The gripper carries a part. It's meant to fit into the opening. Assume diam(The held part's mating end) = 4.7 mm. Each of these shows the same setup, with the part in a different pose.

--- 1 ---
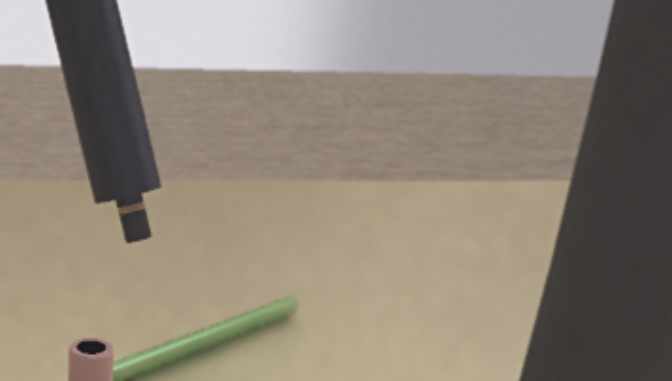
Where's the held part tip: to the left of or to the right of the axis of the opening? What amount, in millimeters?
Right, 7.7 mm

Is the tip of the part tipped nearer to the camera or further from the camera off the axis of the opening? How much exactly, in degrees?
Nearer, 16 deg

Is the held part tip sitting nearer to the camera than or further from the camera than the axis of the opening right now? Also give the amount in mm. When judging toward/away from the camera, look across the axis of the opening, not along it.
Further, 3.5 mm

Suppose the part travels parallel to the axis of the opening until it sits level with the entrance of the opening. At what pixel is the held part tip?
(135, 339)

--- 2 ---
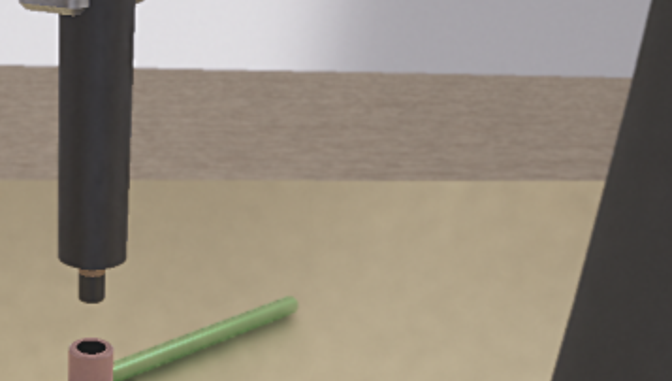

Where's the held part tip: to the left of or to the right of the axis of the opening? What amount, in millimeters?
Left, 0.1 mm

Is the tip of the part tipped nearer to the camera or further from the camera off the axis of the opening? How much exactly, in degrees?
0 deg

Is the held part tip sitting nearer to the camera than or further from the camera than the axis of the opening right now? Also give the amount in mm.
Further, 0.1 mm

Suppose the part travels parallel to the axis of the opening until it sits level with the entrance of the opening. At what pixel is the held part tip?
(90, 346)

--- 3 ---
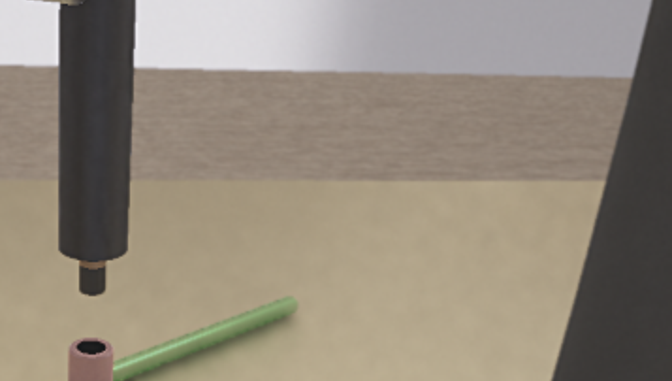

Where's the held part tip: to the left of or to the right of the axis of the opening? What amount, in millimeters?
0.0 mm

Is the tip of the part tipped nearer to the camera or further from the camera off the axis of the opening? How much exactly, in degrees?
0 deg

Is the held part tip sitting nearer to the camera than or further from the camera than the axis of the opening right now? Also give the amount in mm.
0.0 mm

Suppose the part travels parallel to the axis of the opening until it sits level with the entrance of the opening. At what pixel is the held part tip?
(91, 347)

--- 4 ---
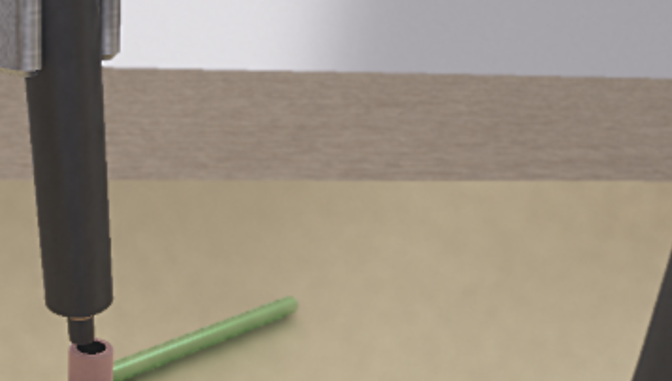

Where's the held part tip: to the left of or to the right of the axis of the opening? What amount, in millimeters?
Left, 1.6 mm

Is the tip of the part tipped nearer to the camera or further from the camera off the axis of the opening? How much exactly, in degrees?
Further, 6 deg

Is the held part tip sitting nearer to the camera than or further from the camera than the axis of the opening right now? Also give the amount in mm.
Nearer, 0.6 mm

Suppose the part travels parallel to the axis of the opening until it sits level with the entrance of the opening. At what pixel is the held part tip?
(81, 348)

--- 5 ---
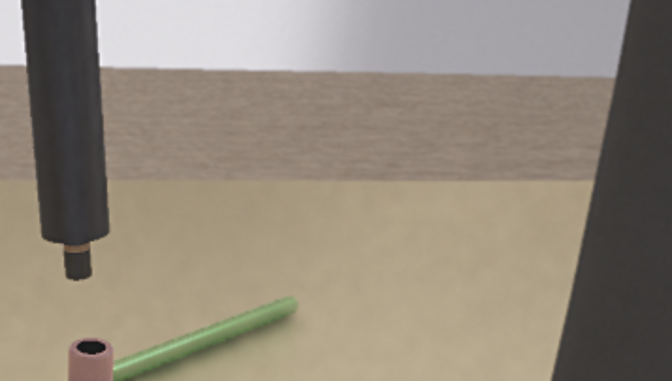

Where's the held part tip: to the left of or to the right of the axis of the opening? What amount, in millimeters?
Left, 2.4 mm

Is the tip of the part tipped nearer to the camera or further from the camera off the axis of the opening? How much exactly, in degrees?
Nearer, 3 deg

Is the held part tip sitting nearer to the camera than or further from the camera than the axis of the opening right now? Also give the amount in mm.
Further, 1.8 mm

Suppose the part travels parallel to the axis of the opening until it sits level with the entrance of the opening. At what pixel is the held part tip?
(77, 341)

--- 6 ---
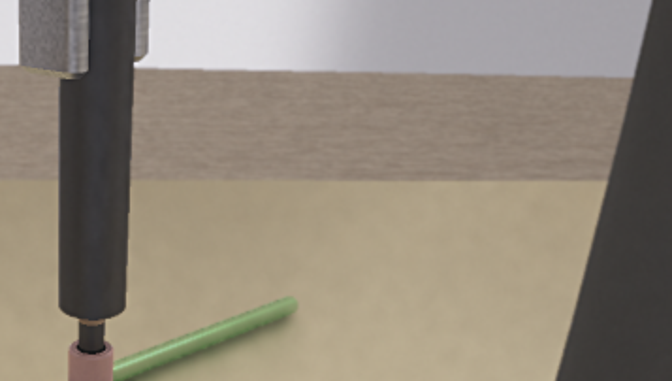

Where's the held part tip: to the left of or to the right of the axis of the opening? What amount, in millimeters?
0.0 mm

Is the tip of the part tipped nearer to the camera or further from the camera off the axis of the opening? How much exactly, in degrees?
0 deg

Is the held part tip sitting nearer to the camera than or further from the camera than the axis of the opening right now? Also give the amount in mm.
Further, 0.1 mm

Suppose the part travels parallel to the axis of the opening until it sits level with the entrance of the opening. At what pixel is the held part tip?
(91, 346)
